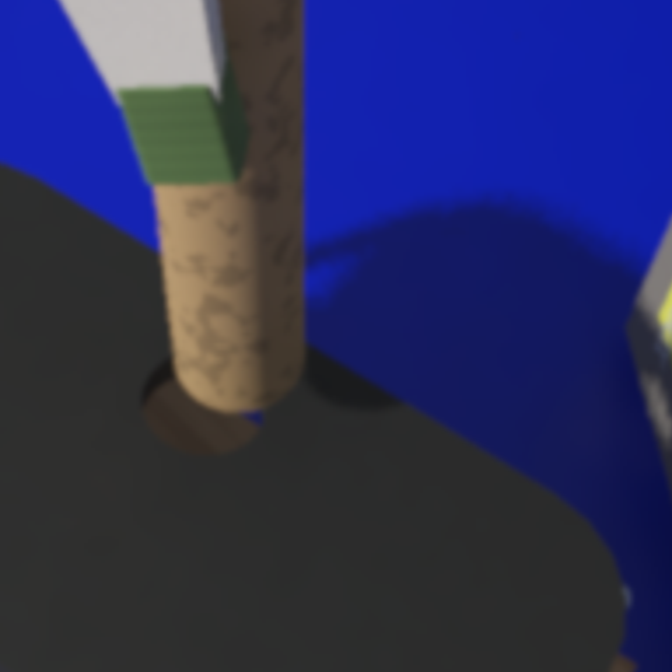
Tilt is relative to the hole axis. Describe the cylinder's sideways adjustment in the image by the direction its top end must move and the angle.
Right, 6°

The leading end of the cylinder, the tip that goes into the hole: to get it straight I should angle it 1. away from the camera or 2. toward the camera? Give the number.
2

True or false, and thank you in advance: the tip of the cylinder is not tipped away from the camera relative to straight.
False

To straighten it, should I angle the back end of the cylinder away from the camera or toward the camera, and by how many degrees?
Away from the camera, 4 degrees

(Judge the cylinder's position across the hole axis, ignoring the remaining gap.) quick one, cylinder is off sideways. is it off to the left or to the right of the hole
to the right
